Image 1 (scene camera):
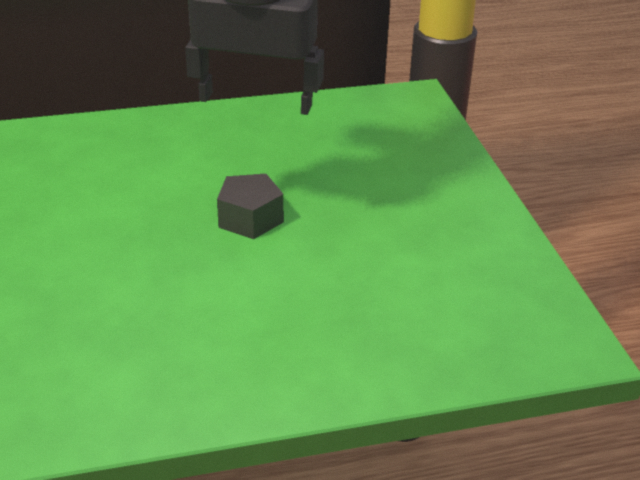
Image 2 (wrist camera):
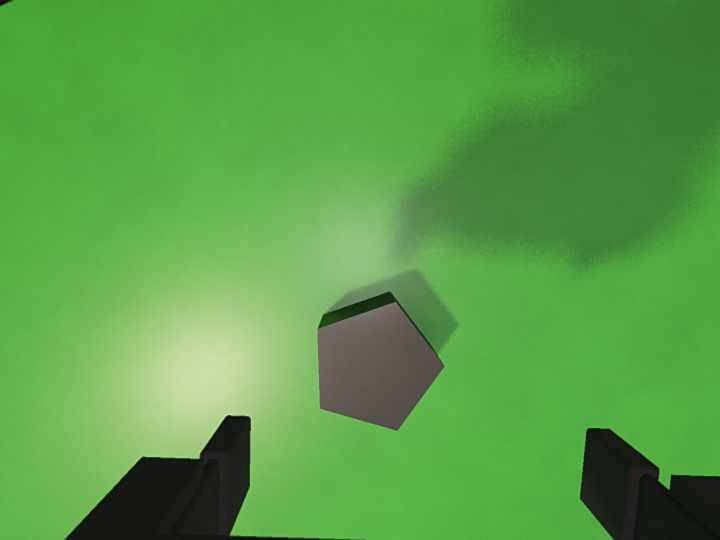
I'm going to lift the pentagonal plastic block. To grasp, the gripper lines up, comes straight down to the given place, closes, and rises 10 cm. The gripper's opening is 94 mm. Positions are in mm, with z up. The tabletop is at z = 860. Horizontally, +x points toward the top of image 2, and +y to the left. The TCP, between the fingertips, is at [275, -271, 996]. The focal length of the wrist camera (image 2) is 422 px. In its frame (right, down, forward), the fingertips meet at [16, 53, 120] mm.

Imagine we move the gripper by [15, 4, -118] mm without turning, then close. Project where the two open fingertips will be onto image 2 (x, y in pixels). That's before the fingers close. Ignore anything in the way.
[296, 313] and [464, 320]

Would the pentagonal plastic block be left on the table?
No

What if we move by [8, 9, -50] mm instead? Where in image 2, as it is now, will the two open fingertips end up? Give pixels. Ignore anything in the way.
[259, 366] and [495, 375]
